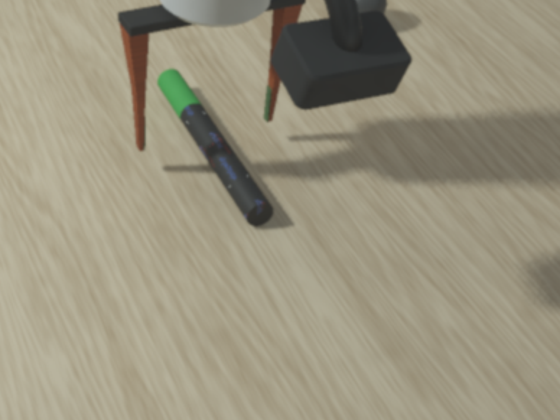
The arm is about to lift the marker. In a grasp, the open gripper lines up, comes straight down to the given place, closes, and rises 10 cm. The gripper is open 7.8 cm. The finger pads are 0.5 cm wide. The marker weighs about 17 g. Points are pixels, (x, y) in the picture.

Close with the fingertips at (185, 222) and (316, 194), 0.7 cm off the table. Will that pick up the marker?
Yes.
